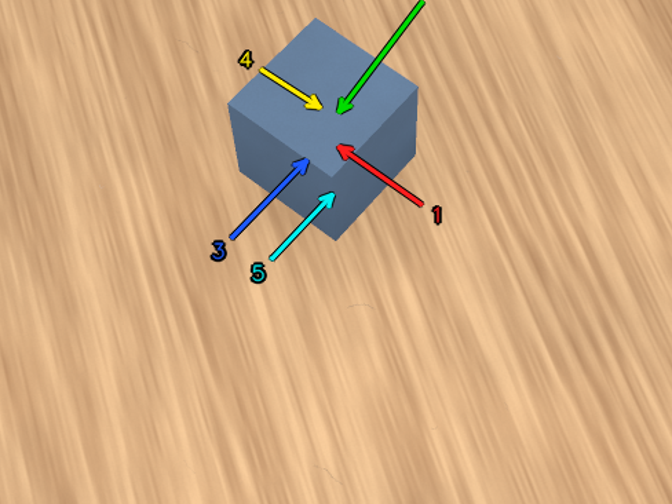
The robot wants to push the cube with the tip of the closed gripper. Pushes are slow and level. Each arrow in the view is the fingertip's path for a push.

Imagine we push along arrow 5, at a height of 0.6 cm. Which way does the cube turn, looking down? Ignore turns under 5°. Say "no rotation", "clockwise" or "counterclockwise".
counterclockwise
